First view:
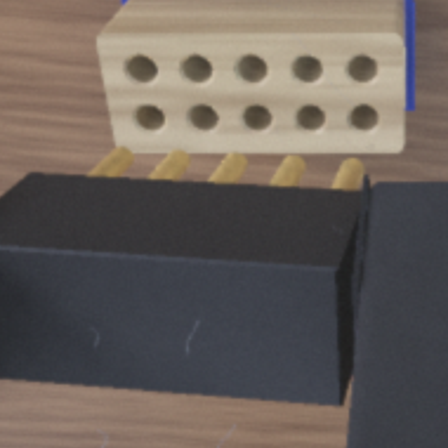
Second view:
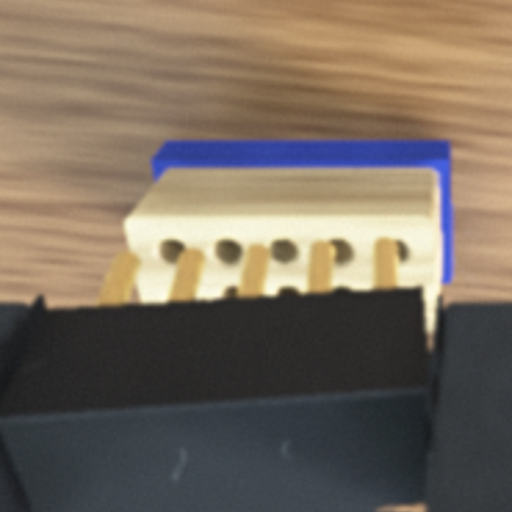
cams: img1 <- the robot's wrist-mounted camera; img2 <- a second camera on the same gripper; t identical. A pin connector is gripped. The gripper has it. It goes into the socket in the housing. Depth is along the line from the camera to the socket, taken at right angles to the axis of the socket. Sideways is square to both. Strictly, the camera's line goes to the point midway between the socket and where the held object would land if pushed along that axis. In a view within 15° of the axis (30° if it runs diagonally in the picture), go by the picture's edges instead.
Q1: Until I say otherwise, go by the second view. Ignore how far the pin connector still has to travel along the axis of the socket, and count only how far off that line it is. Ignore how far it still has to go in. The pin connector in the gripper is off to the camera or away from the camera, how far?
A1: To the camera, 7.1 mm.
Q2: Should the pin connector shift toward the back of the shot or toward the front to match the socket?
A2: Toward the back
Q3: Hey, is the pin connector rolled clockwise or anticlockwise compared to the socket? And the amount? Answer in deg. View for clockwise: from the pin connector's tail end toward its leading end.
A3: 0.0°
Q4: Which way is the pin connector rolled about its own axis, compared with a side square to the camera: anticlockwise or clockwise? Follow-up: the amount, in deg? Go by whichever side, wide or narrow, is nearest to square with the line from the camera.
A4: 15.1° anticlockwise
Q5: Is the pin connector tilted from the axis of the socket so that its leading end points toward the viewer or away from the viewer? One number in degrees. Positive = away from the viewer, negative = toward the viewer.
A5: -2.5
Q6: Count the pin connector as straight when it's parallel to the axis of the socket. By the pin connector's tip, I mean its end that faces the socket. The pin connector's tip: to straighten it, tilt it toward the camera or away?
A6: Away, by 2.5°.
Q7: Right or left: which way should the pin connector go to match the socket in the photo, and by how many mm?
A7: Right, 2.7 mm
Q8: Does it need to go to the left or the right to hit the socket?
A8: right
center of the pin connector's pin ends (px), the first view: [238, 189]
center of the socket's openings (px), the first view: [254, 95]
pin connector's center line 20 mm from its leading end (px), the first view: [187, 265]
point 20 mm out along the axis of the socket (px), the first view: [228, 164]
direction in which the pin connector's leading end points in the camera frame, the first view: [0.11, -0.38, 0.92]
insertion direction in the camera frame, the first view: [0.00, -0.48, 0.88]
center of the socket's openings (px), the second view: [285, 276]
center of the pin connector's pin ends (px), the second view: [262, 278]
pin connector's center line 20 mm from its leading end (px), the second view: [244, 383]
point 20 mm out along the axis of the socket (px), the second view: [253, 354]
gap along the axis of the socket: 13.8 mm
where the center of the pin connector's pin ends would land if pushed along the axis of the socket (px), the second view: [283, 230]
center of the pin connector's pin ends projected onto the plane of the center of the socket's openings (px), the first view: [255, 140]
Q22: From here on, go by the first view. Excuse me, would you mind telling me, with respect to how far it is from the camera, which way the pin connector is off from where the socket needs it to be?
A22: Too far from the camera
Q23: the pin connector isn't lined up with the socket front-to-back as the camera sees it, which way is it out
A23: back, away from the camera
